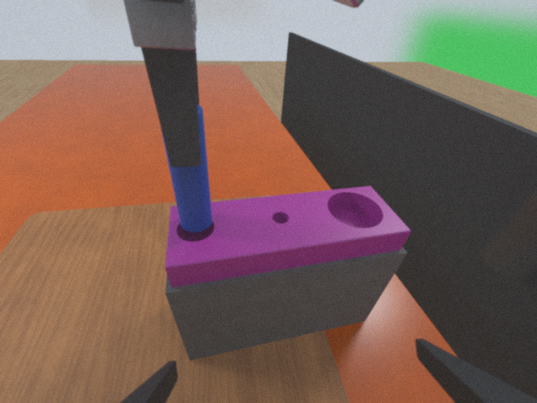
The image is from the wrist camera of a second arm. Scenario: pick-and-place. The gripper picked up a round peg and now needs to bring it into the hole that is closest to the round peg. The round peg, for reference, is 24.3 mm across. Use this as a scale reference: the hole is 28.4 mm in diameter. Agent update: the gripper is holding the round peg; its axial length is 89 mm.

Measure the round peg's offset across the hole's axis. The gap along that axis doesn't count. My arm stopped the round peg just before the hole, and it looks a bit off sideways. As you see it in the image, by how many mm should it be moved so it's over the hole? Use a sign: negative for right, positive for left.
+1.5 mm
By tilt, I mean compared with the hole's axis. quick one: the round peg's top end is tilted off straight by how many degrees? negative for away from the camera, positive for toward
+2°
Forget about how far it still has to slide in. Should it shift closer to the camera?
Yes
